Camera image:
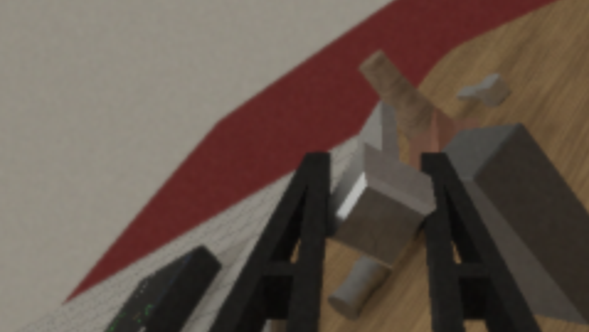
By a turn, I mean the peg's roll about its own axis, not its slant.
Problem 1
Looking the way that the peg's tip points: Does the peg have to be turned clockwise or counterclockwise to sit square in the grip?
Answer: counterclockwise

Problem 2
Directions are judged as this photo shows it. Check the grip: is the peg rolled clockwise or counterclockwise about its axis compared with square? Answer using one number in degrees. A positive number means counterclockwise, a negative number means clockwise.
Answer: -30
